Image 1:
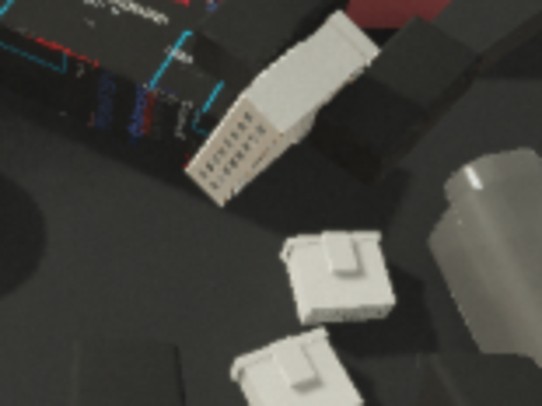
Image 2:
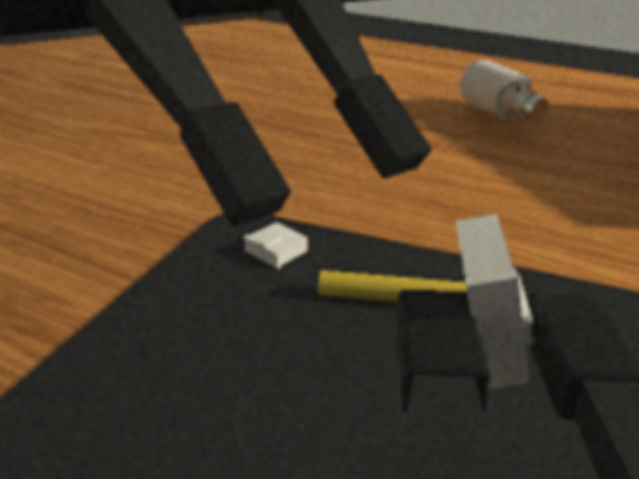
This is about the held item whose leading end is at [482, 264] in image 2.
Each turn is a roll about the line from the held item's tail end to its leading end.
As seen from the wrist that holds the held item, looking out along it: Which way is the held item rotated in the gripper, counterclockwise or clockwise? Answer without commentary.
counterclockwise
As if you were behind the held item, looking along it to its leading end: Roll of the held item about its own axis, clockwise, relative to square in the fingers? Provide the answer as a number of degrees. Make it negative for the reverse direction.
-15
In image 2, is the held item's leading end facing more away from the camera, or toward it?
away
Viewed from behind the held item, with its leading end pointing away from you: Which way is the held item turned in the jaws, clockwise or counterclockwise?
counterclockwise
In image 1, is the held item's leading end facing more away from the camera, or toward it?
toward
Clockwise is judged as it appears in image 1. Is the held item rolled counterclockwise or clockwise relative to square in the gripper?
clockwise
